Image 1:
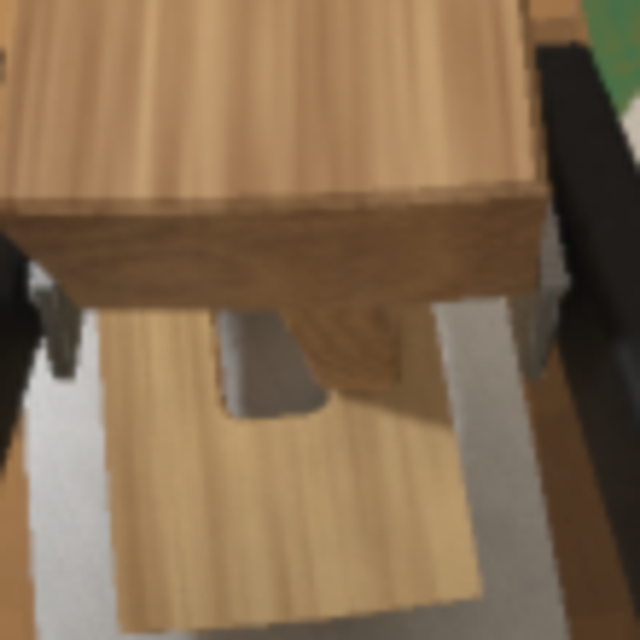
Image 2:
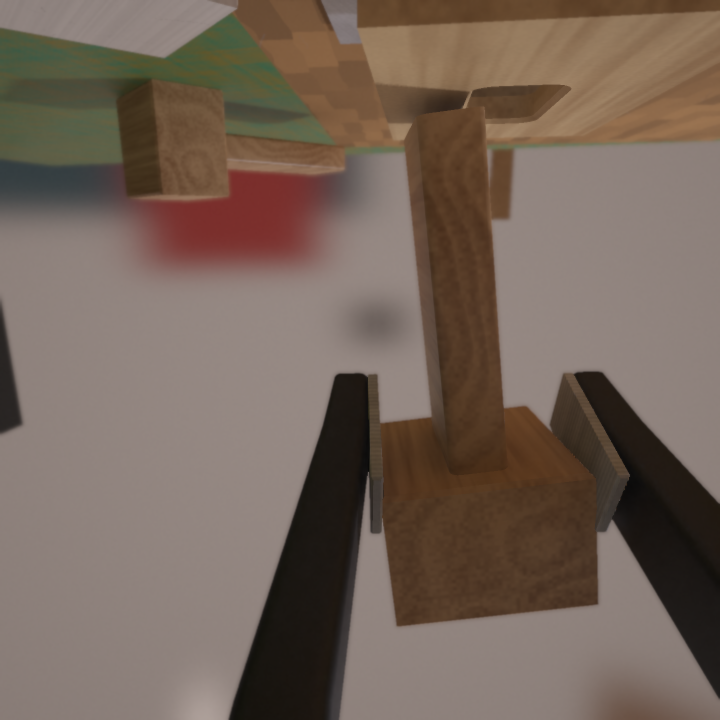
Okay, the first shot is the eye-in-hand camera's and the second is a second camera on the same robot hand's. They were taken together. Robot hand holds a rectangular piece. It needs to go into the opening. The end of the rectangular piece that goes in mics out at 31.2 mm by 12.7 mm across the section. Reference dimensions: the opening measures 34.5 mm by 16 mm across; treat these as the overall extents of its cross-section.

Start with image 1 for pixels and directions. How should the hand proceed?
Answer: Swing the rectangular piece's rear end 7 degrees to the right, pivoting on its tip. Roll it 6 degrees anticlockwise, as seen from its rear end. Move the rectangular piece 13.3 mm to the left and 2.7 mm nearer to the camera. Then push it straight in.
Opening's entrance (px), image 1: (268, 310)
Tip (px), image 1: (357, 292)
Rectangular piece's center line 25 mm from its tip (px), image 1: (343, 244)
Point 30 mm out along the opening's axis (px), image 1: (264, 253)
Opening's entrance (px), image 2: (506, 107)
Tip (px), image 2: (439, 126)
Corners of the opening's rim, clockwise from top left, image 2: (475, 88), (570, 85), (530, 122), (460, 124)
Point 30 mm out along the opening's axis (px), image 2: (498, 257)
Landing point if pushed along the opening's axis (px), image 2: (439, 110)
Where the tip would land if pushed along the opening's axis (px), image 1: (356, 297)
